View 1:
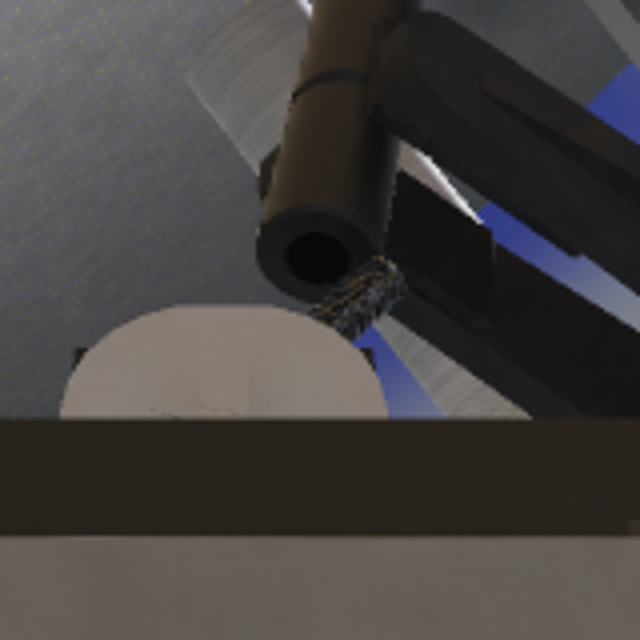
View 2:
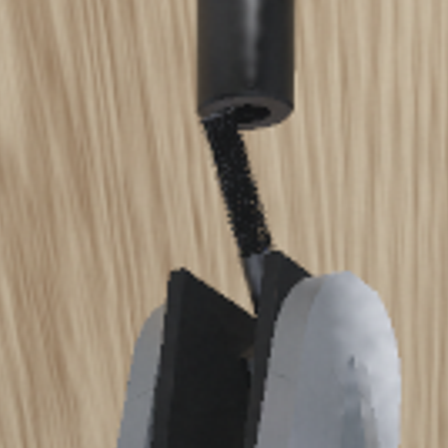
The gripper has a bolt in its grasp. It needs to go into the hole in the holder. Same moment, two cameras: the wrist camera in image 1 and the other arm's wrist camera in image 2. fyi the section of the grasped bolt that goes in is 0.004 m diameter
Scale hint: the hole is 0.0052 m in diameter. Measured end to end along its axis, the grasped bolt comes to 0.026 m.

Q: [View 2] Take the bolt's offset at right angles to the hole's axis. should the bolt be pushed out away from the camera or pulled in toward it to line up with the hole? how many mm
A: pushed out away from the camera, 5 mm
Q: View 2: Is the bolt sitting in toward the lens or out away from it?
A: in
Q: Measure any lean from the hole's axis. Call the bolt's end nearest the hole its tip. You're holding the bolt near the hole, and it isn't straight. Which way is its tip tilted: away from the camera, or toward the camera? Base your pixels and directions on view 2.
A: toward
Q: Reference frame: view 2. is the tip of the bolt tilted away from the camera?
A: no
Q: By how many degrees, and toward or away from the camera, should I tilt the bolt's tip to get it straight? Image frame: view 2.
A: 25 degrees, away from the camera.
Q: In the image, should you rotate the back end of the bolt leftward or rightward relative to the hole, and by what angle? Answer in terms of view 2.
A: Leftward, 17°
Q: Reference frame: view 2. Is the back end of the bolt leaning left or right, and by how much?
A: Right, 17°
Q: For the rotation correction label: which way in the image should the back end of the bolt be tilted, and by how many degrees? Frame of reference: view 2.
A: Left, 17°
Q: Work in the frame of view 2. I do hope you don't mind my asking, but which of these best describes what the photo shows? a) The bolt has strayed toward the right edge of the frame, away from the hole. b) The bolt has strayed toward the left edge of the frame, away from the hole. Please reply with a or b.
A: b
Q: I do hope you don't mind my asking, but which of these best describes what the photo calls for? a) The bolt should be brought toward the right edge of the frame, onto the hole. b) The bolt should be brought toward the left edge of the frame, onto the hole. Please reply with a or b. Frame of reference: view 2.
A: a
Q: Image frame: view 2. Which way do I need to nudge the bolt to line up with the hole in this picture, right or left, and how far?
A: Right, 3 mm
